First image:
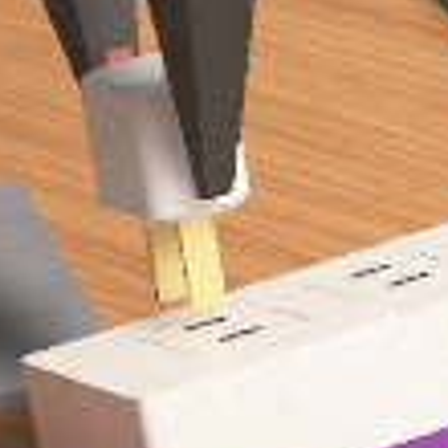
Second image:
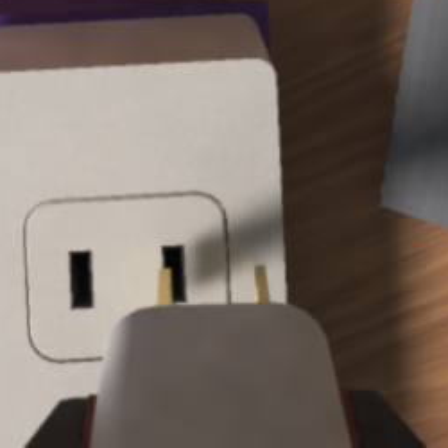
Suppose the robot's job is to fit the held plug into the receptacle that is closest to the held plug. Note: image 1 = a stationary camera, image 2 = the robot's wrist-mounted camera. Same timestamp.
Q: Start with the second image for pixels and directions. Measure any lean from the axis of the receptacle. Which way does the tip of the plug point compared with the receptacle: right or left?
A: Right

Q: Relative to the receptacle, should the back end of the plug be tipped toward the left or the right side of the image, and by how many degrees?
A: Toward the right side, 2 degrees

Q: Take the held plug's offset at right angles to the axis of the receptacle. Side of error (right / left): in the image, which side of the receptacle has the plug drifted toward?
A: Right
